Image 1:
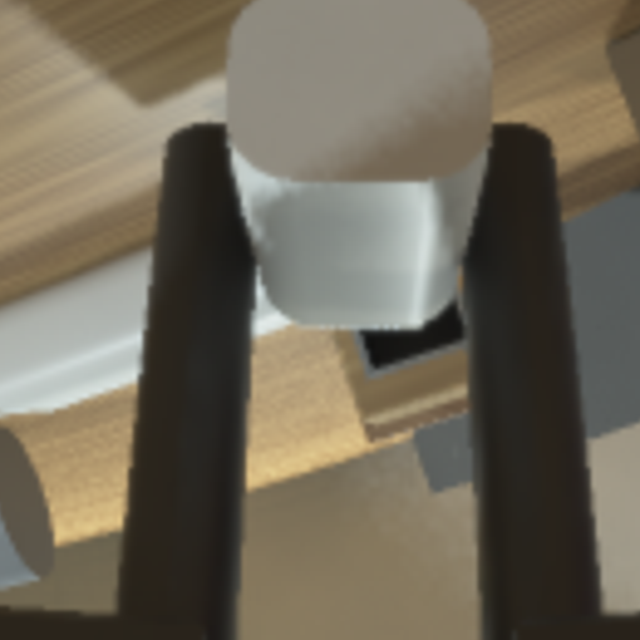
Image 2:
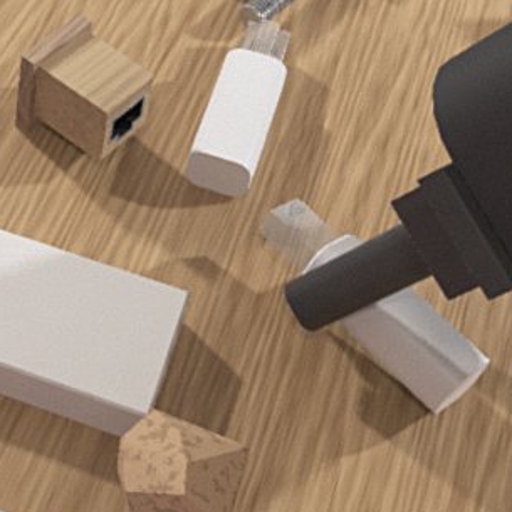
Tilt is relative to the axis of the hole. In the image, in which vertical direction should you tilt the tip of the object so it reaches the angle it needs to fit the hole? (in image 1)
Up
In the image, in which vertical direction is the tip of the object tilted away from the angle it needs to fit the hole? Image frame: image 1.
Down
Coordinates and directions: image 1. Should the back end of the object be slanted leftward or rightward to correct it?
It should be slanted leftward.
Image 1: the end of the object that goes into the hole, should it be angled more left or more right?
right
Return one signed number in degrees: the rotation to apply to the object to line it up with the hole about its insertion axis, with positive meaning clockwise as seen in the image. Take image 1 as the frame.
-18
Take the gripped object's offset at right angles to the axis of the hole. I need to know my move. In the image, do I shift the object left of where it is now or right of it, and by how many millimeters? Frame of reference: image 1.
Right of it, 2 mm
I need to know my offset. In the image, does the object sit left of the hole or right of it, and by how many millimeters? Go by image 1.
Left of it, 2 mm
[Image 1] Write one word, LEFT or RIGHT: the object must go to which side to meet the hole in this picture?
RIGHT
